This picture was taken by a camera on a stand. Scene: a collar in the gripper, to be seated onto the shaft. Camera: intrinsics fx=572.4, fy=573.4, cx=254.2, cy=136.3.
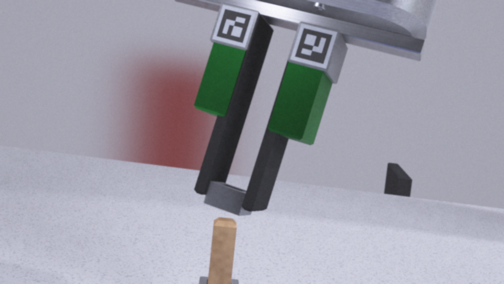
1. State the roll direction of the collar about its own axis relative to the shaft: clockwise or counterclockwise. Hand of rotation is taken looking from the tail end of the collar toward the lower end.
Clockwise
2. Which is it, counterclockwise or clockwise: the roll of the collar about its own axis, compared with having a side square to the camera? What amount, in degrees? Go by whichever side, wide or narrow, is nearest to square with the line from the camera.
17° clockwise
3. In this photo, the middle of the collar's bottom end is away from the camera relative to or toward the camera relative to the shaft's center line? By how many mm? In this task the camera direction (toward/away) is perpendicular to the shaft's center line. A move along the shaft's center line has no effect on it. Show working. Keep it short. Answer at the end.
Lower end at (227, 209), shaft at (225, 219)
Gap along the axis ≈ 3.5 mm
Pushed straight on, it lands at (226, 217)
Its miss has a component of 1.9 px away from the camera
Scale that way ≈ 0.55 px/mm
Offset = 1.9 / 0.55 = 3.5 mm
Answer: 3.5 mm away
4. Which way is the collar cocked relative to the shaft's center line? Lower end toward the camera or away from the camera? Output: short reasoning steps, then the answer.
If it were straight, the collar would be seen about 78° from end-on
It's seen about 83° from end-on
Its tail end leans 83 - 78 = 5° away from the camera, so its lower end points toward the camera
Answer: Toward
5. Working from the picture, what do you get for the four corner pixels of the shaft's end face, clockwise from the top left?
(218, 217), (232, 218), (232, 221), (218, 220)
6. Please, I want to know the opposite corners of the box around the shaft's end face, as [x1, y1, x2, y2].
[218, 217, 232, 221]
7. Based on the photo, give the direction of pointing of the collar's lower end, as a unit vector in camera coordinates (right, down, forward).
[-0.30, 0.95, -0.02]
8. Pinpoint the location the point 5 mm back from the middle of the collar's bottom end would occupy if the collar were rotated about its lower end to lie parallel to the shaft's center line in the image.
(228, 197)
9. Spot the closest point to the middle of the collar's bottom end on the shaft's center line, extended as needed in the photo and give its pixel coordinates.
(226, 210)
